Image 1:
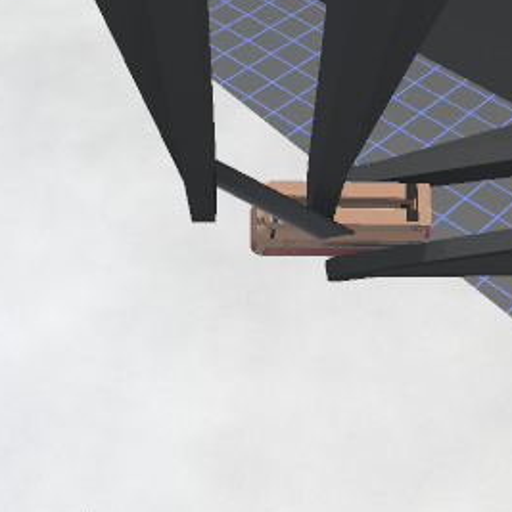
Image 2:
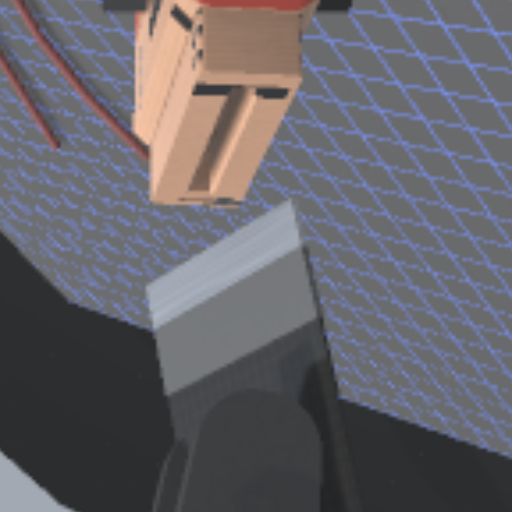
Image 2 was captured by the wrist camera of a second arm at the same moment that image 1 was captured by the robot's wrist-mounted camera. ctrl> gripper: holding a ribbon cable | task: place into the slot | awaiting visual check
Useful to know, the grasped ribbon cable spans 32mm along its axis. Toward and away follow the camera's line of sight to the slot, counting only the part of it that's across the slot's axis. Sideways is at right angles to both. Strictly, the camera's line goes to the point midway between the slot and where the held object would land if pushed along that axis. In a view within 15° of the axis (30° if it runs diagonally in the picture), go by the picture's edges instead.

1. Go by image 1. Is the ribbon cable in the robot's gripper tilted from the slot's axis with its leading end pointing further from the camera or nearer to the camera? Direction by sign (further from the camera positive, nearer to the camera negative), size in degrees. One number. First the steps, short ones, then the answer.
Leading end at [263, 209]
30 mm back along its center line: [284, 197]
If it were straight, that would be at [282, 159]
The difference has a component of 31.3 px nearer to the camera
At about 6.92 px/mm, that's 31.3 / 6.92 = 4.5 mm
Its back end leans asin(4.5 / 30) = 9° that way, so its leading end points further from the camera
Answer: 9

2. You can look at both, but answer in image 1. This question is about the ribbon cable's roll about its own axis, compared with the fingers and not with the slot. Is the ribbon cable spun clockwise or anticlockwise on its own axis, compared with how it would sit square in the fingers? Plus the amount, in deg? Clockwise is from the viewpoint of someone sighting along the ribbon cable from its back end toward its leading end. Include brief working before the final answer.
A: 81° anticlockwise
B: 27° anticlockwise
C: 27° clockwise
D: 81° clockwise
Across its leading end, its midline runs from [207, 180] to [318, 237]
Square in the fingers, that would run from [200, 208] to [324, 209]
So it's rolled about 27° clockwise
Answer: C

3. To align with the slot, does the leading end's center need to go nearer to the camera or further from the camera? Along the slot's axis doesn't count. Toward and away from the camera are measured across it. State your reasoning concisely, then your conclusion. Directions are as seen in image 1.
Image 1: leading end at [263, 209], slot at [350, 202]
Image 2: leading end at [217, 244], slot at [221, 145]
Let g be the gap along the axis, d the offset away from image 1's camera, and s the offset to the right in image 1
s ≈ -12.4 mm
In image 1 it looks -9.5 mm out along the axis: 0.29 g + 0.95 d + 0.12 s = -9.5
In image 2 it looks 8.4 mm out along the axis: 0.93 g - 0.23 d - 0.28 s = 8.4
Solving: g = 3.0 mm, d = -9.3 mm
Answer: Further

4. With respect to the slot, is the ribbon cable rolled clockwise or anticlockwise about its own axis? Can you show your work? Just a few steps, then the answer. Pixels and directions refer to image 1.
Across its leading end, its midline runs from [207, 180] to [318, 237]
Matched to the slot, that would run from [200, 207] to [324, 210]
So it's rolled about 26° clockwise
Answer: Clockwise

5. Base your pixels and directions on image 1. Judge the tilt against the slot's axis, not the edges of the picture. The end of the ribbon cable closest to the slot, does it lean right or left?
It leans left.

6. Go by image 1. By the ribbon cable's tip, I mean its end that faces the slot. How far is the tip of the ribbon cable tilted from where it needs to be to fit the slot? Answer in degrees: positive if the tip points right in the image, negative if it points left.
-5°

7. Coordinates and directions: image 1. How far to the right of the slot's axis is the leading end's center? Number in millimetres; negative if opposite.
-12.4

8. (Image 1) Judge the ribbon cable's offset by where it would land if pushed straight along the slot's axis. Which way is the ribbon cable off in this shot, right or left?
It's off to the left.

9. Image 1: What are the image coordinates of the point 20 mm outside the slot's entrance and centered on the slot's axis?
[373, 172]

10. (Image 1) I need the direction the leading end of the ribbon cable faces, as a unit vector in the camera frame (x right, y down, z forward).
[-0.10, 0.05, 0.99]

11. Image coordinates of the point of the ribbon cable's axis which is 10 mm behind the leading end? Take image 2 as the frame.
[241, 358]

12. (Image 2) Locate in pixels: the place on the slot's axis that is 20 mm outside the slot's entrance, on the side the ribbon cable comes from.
[225, 399]

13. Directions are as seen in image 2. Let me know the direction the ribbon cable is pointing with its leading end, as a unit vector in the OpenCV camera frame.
[-0.19, -0.89, 0.41]

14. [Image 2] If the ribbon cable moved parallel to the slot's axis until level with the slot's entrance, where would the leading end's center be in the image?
[217, 211]

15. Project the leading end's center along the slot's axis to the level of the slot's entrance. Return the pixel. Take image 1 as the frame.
[261, 213]

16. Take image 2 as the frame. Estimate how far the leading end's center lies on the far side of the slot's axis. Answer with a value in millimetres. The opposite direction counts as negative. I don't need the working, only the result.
15.6

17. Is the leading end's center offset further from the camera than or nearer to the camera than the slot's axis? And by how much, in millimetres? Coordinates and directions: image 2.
Further, 15.6 mm

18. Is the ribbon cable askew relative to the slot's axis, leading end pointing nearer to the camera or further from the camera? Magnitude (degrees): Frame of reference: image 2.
Nearer, 1°

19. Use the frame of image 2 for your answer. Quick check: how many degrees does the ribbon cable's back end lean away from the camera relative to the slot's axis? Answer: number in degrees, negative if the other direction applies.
1

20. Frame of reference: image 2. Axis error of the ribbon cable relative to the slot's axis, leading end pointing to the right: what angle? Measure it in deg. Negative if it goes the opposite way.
-10
